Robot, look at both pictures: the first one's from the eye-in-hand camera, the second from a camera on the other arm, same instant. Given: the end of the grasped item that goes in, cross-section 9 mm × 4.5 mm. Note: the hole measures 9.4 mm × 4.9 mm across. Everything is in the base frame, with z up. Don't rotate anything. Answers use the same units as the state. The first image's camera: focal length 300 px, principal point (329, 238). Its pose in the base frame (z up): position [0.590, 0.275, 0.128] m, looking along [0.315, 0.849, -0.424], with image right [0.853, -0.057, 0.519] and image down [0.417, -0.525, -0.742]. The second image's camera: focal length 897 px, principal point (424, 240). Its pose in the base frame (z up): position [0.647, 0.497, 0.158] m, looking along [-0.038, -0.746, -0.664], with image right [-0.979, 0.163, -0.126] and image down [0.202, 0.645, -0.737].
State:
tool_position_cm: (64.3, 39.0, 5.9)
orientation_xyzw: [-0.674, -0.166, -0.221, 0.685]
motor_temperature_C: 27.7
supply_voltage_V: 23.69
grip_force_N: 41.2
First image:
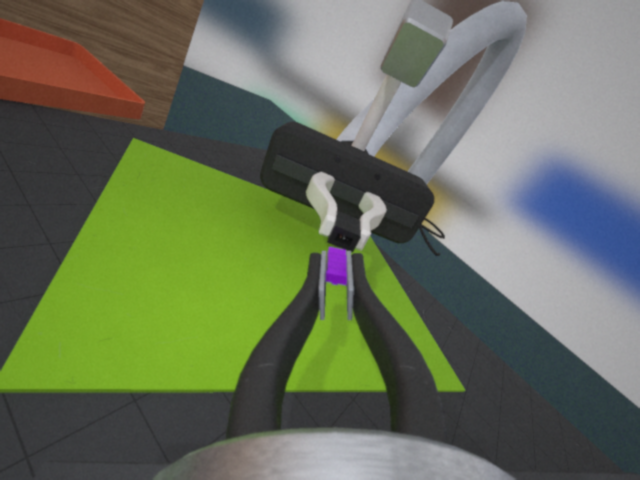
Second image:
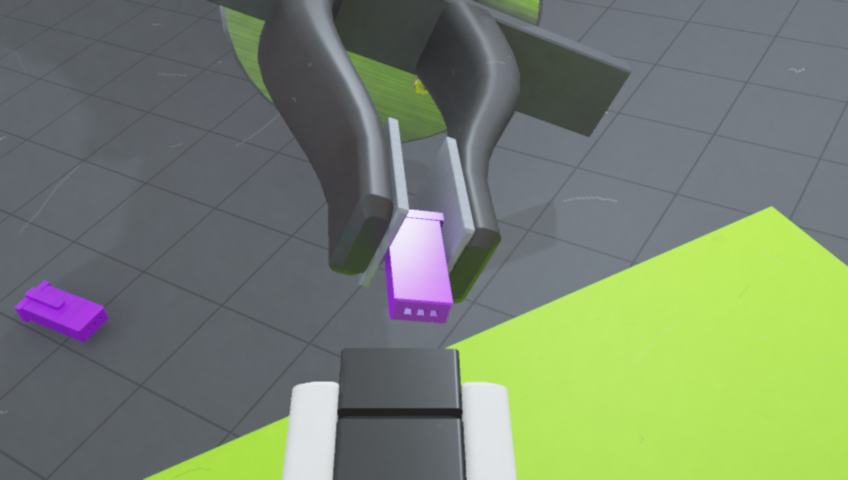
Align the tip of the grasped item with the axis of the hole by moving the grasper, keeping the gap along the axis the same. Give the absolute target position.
(64.6, 39.0, 6.1)
